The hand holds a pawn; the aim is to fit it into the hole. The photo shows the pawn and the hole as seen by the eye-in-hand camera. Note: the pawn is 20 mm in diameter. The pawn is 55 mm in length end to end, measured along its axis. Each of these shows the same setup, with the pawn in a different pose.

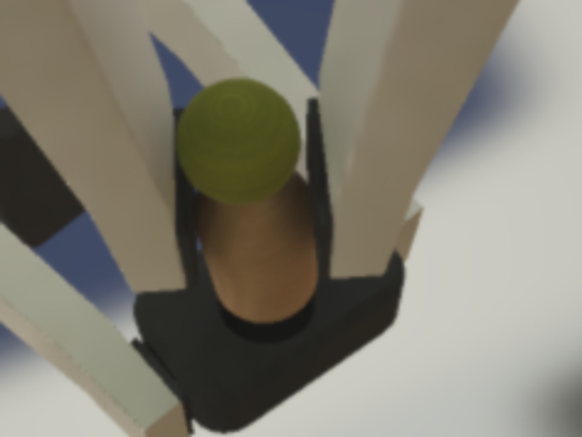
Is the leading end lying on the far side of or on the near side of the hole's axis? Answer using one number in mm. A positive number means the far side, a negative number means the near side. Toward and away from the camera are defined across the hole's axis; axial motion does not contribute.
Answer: -0.1
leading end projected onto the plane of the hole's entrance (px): (267, 299)

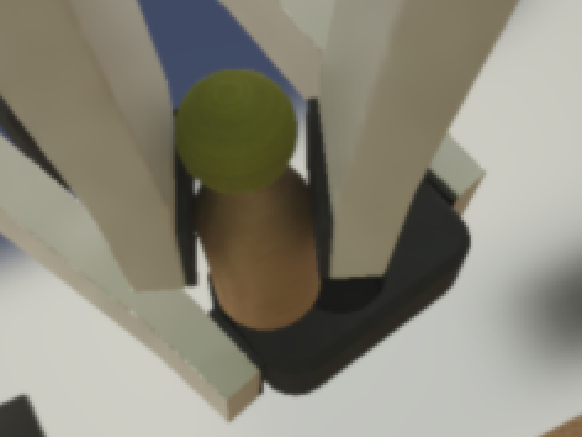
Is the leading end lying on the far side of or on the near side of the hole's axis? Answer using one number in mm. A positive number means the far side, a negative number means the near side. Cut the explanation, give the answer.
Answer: -9.6
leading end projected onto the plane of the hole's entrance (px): (269, 307)
